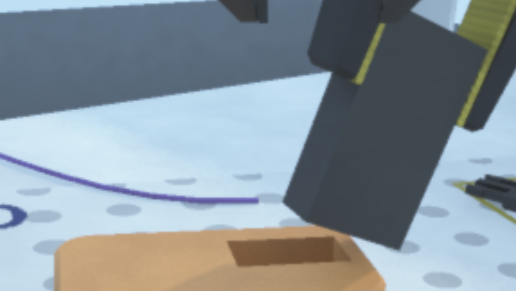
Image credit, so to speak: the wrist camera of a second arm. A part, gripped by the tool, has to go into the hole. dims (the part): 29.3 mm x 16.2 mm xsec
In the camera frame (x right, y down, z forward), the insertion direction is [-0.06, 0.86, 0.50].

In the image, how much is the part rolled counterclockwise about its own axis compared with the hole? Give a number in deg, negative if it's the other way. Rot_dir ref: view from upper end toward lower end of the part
8

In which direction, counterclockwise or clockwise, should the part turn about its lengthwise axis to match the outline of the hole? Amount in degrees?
clockwise, 8°

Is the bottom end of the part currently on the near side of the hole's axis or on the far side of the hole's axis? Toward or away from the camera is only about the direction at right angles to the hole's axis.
far side

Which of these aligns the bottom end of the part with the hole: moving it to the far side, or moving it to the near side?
near side

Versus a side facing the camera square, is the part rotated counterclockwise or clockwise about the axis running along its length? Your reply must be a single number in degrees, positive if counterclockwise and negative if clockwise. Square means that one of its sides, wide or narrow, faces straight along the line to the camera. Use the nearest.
31

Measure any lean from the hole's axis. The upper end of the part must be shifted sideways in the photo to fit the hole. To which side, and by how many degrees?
Left, 18°

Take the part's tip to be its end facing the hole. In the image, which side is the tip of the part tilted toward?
Left

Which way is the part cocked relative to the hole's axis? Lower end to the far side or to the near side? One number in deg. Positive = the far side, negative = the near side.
-11

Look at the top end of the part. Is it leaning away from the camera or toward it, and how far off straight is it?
Away from the camera, 11 degrees

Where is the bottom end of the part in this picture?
[341, 226]

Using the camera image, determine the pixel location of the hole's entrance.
[288, 250]

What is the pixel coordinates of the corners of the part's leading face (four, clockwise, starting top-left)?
[281, 202], [372, 230], [399, 251], [305, 222]

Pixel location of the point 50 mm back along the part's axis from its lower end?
[419, 37]

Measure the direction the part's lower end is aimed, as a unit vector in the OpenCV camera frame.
[-0.37, 0.87, 0.31]

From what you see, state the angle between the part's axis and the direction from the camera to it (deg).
81°

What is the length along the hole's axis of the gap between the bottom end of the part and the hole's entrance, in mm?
6.6 mm

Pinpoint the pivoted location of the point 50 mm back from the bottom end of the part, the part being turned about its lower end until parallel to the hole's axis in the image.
[357, 24]

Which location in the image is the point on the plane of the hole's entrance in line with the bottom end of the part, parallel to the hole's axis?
[339, 250]
